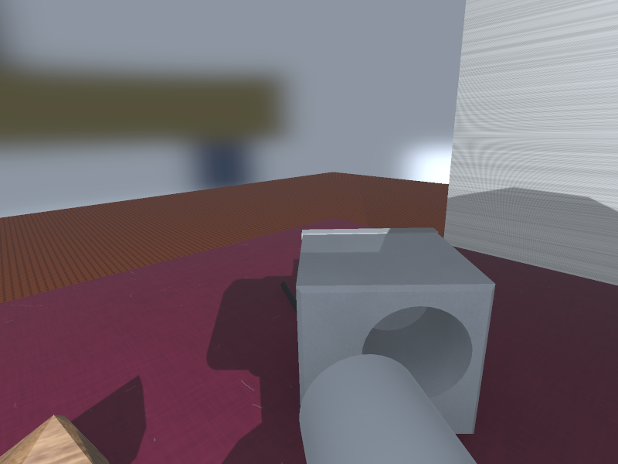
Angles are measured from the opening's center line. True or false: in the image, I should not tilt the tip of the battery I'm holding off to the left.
True
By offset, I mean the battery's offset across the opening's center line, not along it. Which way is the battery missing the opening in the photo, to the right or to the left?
It's missing it to the left.
